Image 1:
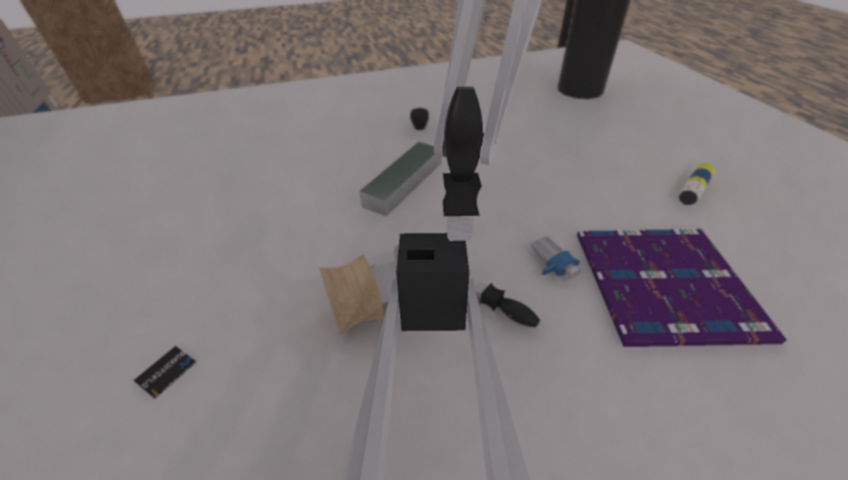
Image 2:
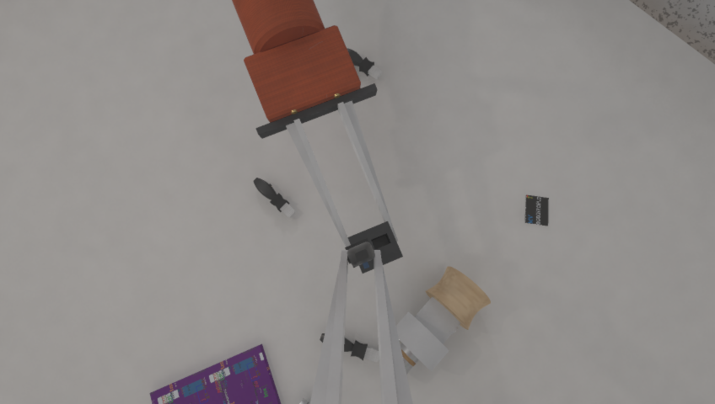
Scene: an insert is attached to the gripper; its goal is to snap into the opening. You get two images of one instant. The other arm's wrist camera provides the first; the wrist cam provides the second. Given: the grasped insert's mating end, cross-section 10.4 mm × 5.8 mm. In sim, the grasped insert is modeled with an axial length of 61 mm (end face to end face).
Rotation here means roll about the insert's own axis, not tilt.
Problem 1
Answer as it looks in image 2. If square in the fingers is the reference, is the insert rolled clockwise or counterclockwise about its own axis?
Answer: Counterclockwise
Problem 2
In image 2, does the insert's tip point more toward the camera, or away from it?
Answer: Away
